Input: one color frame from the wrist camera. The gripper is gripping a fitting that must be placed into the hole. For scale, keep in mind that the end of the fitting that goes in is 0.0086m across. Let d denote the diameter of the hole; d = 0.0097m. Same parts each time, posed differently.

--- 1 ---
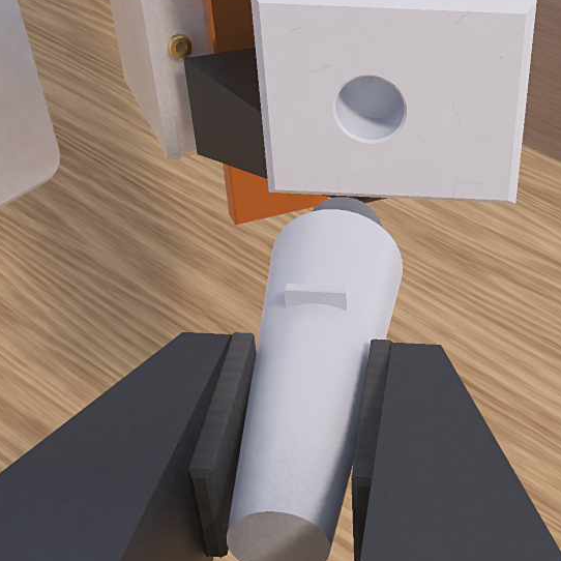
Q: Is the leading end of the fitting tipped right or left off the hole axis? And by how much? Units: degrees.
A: 0.0°
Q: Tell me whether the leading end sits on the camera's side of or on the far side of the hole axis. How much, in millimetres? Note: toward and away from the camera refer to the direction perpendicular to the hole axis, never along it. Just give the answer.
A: 0.0 mm

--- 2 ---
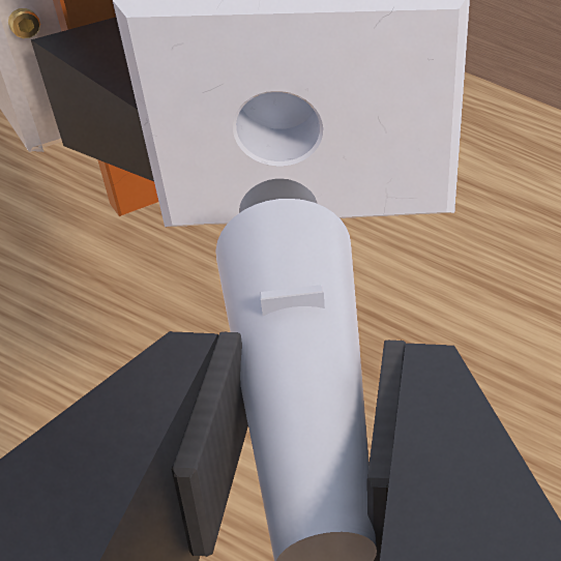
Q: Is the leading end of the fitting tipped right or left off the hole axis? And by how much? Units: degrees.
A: Left, 5.0°
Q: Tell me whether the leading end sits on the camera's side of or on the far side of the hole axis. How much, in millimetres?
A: Far side, 3.0 mm

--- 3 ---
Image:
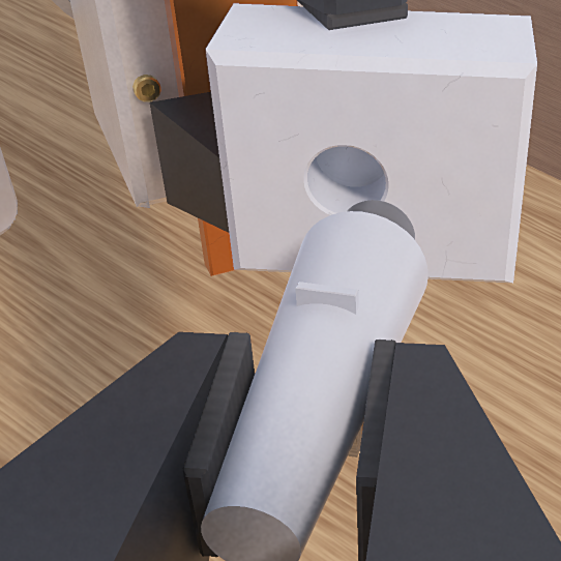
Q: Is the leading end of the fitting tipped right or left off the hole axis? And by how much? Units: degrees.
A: Right, 7.8°

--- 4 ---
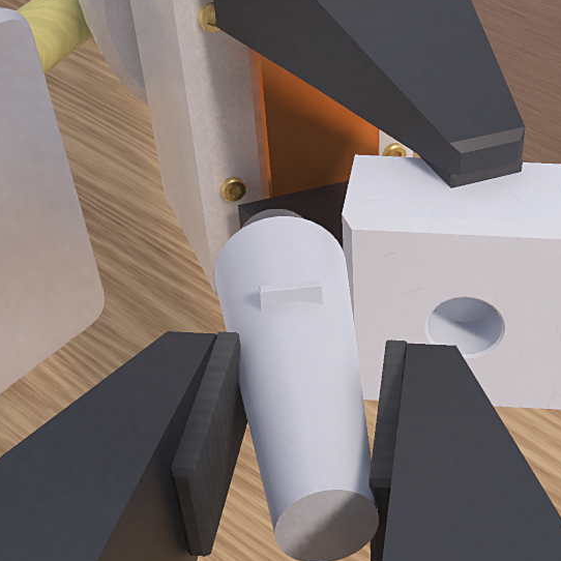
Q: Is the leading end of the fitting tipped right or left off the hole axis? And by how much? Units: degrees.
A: Left, 14.9°
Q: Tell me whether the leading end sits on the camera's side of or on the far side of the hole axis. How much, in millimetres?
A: Camera's side, 13.5 mm

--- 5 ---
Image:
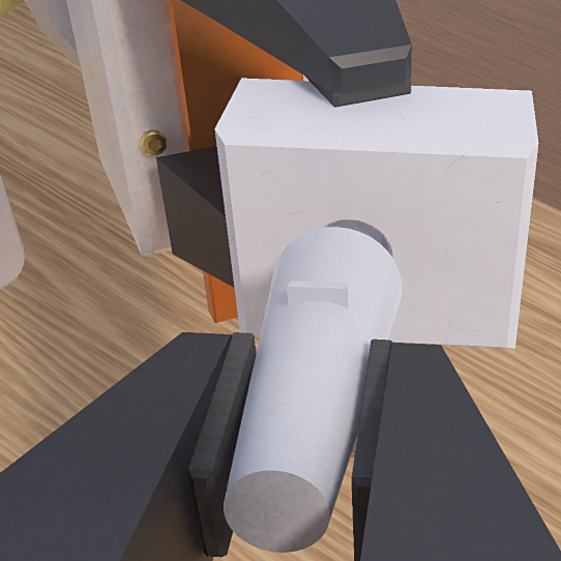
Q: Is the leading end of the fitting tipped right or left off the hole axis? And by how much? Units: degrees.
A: Right, 1.5°
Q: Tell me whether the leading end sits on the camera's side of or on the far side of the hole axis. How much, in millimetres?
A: Camera's side, 4.2 mm

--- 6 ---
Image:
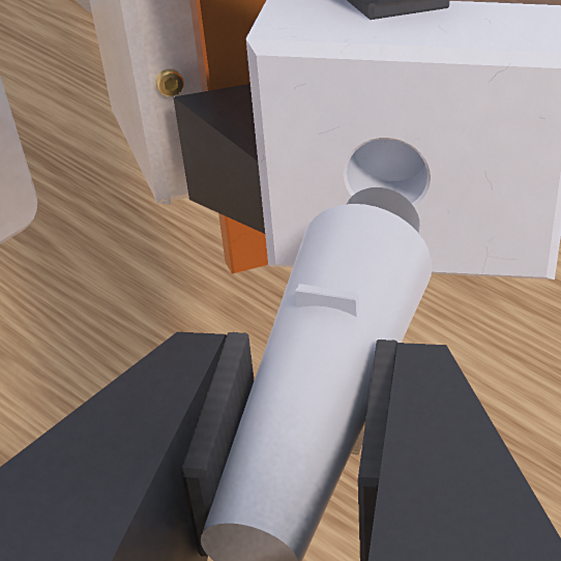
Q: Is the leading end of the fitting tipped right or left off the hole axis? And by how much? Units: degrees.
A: Right, 8.3°
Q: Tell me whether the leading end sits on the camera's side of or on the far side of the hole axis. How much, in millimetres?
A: 0.0 mm

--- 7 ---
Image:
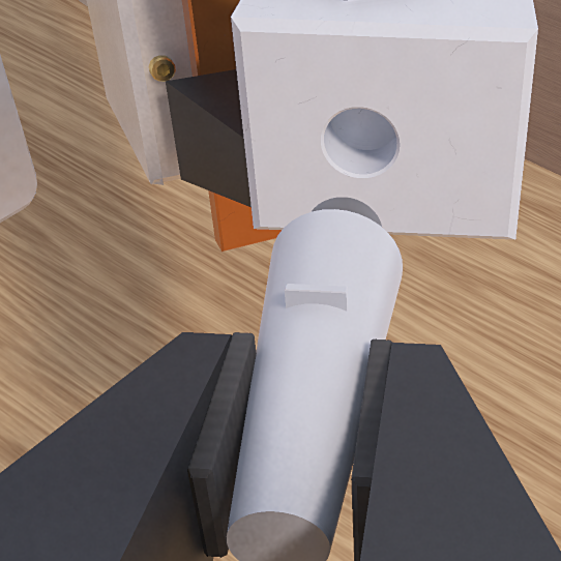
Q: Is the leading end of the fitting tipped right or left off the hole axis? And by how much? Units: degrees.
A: Right, 0.5°

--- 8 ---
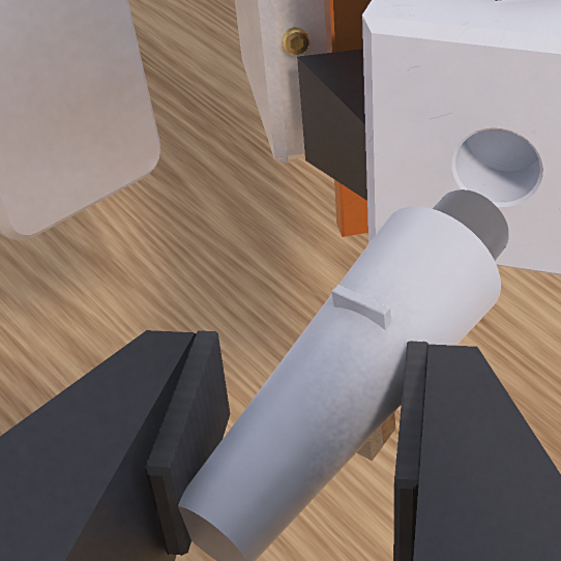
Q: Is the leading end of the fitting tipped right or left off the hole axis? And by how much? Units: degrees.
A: Right, 17.9°
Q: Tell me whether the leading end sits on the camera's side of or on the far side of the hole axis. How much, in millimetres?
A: Far side, 1.6 mm
